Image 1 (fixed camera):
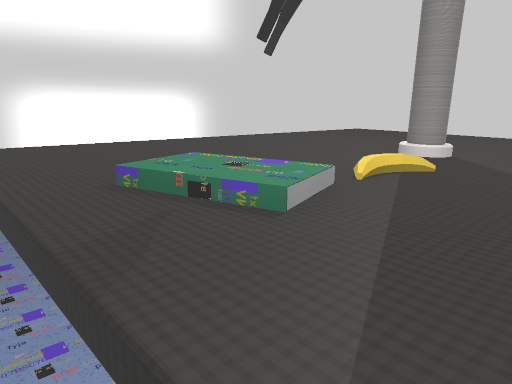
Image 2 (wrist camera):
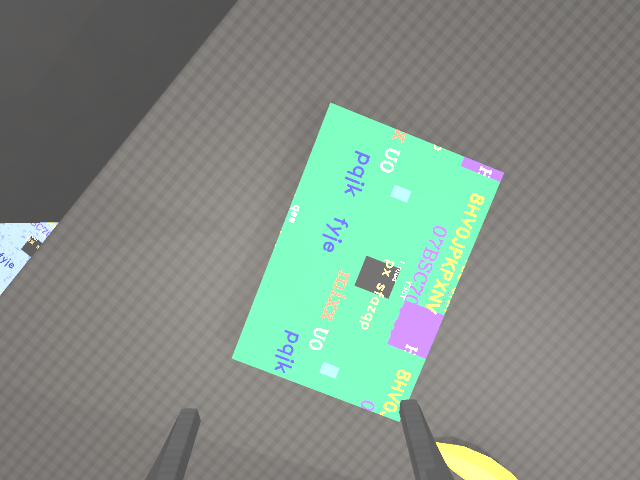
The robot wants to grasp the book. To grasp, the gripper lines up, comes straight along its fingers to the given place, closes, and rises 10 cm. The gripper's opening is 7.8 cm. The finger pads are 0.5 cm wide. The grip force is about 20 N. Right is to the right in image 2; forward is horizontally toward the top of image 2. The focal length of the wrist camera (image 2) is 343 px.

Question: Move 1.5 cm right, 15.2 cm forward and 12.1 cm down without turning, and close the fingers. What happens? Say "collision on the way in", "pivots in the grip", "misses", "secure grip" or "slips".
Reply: slips

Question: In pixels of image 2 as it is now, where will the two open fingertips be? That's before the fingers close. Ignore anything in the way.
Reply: (274, 111) and (383, 107)

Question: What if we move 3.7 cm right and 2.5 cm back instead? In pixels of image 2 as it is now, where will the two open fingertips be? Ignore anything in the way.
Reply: (294, 474) and (491, 465)

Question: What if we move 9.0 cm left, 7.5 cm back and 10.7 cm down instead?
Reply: (126, 430) and (236, 426)

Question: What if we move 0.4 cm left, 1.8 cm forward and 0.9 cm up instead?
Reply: (177, 381) and (393, 372)

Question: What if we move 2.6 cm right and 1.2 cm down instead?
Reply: (270, 398) and (453, 390)
